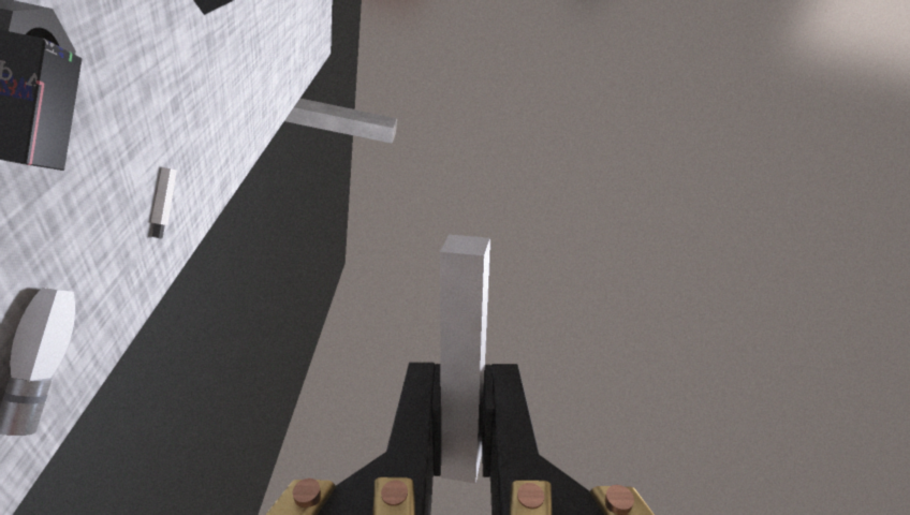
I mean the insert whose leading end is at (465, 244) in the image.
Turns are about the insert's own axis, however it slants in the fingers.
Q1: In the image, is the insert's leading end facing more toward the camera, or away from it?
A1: Toward
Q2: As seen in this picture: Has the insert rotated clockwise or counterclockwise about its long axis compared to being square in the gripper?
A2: Clockwise
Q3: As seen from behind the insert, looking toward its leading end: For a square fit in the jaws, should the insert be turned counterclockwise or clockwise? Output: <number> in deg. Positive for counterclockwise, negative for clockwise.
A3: -9.8
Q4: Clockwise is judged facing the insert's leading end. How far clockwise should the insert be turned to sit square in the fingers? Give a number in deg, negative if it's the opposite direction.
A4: -9.8
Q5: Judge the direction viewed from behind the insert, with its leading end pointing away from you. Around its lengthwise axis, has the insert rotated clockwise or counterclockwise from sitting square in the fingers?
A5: Counterclockwise
